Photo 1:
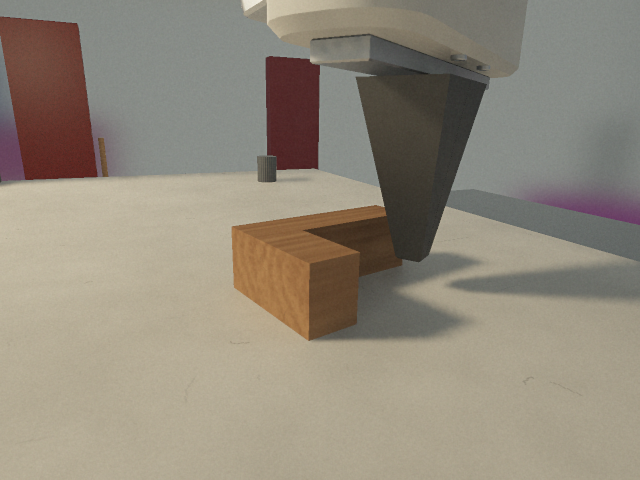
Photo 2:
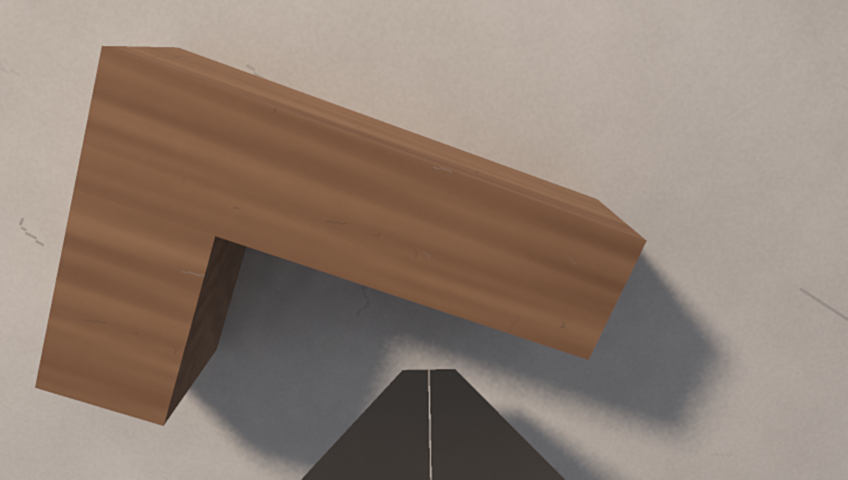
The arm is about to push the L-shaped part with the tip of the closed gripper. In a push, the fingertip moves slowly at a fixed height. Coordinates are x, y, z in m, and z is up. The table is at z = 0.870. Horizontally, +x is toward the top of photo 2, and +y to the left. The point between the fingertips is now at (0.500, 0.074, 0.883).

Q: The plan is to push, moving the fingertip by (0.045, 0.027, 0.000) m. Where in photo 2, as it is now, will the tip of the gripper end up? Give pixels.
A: (260, 143)

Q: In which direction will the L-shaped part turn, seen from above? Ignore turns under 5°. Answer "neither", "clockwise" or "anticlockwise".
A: anticlockwise

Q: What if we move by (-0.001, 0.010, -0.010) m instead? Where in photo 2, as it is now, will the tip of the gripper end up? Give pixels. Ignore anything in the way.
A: (379, 372)
